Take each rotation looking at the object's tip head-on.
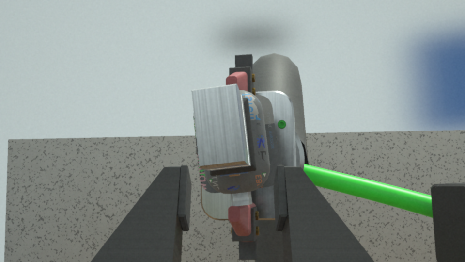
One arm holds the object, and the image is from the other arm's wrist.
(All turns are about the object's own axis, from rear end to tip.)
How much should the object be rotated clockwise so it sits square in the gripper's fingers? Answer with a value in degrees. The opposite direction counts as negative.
5

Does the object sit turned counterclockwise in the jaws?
Yes
